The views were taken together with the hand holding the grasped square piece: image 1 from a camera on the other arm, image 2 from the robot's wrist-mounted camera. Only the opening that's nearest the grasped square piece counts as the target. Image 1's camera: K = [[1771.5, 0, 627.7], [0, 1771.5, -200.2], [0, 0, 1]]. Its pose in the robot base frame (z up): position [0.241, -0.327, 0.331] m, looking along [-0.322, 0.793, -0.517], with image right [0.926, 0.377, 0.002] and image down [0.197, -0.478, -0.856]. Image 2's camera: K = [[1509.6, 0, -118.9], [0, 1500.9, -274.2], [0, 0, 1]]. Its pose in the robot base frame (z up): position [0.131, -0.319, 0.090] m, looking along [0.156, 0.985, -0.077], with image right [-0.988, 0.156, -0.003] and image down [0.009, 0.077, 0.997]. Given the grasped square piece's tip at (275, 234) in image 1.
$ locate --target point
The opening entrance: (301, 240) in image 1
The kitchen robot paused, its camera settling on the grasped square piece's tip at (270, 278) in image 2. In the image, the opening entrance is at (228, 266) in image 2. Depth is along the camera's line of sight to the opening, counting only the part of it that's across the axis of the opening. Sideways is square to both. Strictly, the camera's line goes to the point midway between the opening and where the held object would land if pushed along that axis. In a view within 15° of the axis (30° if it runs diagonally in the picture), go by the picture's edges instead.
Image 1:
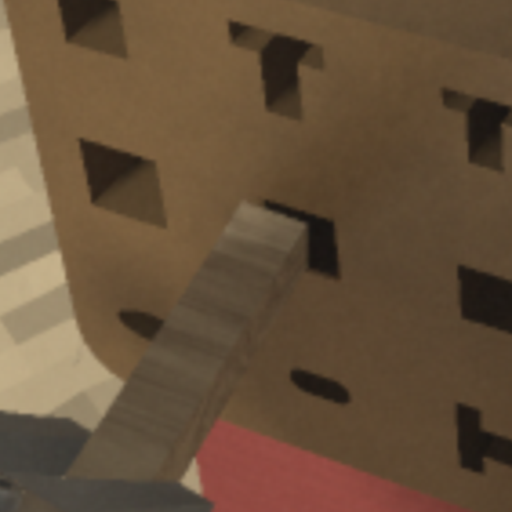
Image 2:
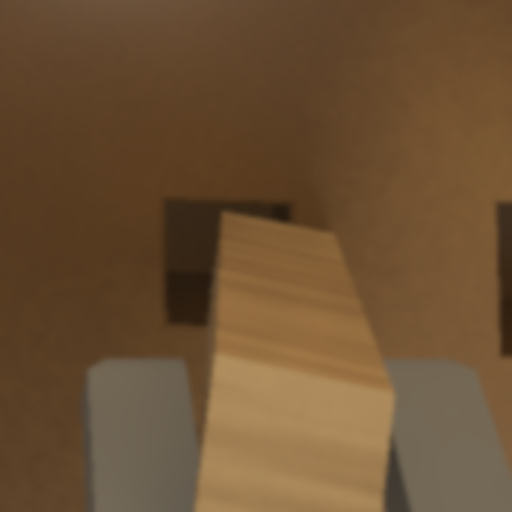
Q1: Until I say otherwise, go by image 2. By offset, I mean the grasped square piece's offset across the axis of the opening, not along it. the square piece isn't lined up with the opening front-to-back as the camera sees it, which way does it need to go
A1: forward, toward the camera
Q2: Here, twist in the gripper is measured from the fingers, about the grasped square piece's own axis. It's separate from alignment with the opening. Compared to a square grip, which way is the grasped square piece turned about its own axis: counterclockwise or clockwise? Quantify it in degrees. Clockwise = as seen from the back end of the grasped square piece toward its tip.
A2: Clockwise, 9.5 degrees
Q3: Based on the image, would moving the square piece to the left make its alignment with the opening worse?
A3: No
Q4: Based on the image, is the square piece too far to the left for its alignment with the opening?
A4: No
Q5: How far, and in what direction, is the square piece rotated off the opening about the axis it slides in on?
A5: 8.4 degrees clockwise
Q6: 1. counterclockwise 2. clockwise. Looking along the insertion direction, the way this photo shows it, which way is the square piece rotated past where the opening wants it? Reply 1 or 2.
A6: 2
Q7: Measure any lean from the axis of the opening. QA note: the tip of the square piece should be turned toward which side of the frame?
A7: Left
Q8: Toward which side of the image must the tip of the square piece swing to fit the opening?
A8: Left
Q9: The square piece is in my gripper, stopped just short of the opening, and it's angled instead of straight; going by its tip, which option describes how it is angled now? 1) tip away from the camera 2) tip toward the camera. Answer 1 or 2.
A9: 1
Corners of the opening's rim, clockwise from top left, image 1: (263, 200), (332, 222), (339, 280), (271, 258)
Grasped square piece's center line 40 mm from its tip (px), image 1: (139, 454)
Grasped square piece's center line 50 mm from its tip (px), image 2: (288, 424)
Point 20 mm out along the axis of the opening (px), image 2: (244, 330)
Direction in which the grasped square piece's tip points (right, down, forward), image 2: [0.22, 0.16, 0.96]
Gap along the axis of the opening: 1.0 mm
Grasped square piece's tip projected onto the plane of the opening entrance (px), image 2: (269, 275)
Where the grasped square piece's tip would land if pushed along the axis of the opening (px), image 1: (278, 230)
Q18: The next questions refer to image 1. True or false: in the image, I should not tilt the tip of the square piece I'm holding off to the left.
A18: True
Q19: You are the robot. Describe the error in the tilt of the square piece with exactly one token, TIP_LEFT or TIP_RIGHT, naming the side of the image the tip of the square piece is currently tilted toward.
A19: TIP_LEFT
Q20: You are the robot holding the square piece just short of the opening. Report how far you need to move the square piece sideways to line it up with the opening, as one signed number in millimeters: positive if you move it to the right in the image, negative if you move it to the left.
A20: +3.7 mm
